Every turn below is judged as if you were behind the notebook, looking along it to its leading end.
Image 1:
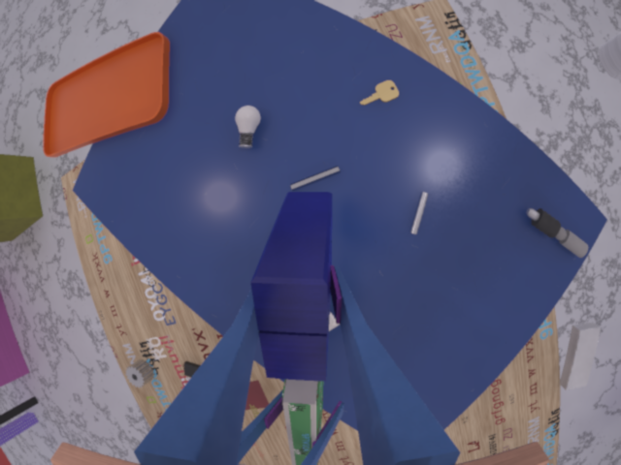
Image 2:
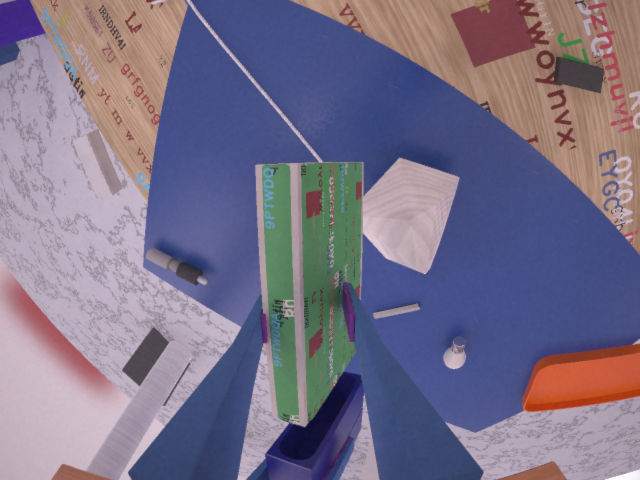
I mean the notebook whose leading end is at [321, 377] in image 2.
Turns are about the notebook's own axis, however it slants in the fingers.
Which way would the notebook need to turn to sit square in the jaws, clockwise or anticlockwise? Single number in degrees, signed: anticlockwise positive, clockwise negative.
25
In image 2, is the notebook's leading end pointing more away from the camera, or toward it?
away
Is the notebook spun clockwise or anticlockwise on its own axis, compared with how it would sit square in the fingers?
clockwise
